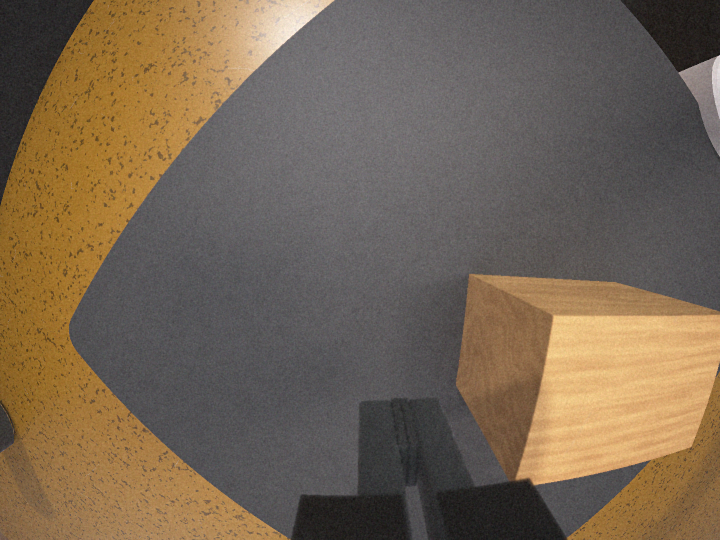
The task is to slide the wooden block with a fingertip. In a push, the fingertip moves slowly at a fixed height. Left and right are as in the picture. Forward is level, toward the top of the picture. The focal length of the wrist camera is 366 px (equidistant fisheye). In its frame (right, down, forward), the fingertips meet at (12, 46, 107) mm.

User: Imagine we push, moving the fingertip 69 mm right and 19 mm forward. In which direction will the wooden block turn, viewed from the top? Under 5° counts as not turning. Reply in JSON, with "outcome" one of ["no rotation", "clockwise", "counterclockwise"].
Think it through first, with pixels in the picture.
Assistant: The push goes from (398, 416) to (598, 347).
In the picture, it goes mostly right.
The center of mass is at (584, 359). Projected to the push's height, it's at (629, 388).
The push's line passes above the center of mass.
Pushing right, above the center of mass, turns it clockwise.
Answer: {"outcome": "clockwise"}

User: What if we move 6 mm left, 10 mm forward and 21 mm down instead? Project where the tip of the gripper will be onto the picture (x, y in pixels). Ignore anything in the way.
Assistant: (377, 364)

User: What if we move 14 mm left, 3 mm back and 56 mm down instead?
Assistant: (356, 360)
